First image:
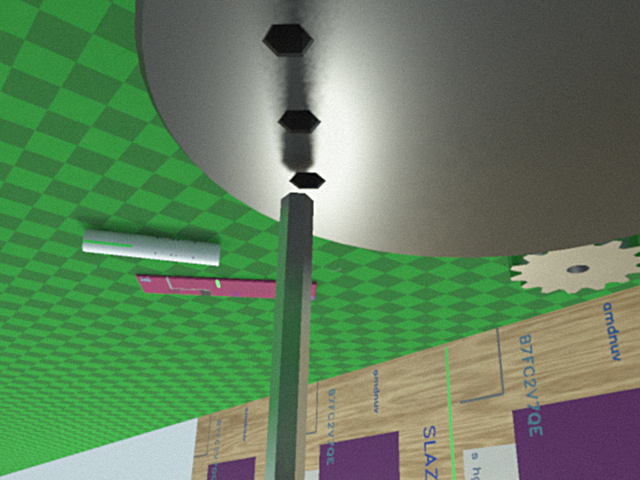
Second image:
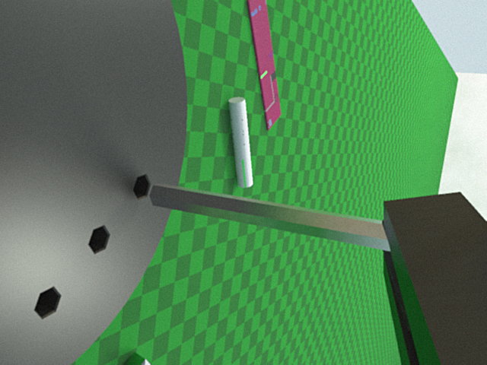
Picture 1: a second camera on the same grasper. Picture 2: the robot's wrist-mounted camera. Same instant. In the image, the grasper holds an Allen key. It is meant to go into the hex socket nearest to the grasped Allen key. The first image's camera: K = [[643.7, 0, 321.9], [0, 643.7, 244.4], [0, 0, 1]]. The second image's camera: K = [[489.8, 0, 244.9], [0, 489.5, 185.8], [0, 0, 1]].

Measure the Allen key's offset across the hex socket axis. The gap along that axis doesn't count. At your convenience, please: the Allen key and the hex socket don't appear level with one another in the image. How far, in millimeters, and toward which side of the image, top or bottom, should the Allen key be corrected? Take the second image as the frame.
Toward the top, 1.1 mm
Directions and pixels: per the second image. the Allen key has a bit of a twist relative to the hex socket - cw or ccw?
cw
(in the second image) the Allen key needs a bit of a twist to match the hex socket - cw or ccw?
ccw
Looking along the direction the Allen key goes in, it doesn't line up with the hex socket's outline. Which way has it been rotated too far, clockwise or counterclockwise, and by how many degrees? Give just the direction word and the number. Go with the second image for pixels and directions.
clockwise 6
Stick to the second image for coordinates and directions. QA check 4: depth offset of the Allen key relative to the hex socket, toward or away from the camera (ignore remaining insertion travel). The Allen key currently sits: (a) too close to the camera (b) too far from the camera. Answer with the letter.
b
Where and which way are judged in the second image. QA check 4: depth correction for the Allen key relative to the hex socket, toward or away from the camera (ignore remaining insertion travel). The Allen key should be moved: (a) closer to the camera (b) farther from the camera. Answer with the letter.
a
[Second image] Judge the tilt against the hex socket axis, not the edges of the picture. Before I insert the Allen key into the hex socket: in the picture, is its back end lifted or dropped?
Lifted
